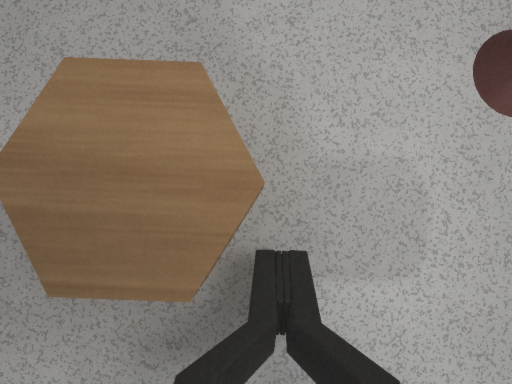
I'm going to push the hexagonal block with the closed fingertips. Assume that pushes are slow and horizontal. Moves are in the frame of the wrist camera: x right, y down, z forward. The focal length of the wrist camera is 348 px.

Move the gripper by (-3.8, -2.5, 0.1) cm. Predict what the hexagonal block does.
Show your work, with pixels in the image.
The push goes from (279, 269) to (181, 203).
In the image, it goes mostly left.
The center of mass is at (145, 182). Projected to the push's height, it's at (149, 183).
The push's line passes through the center of mass.
Pushing left, through the center of mass, slides it with almost no turn.
Answer: It slides along with almost no turn.
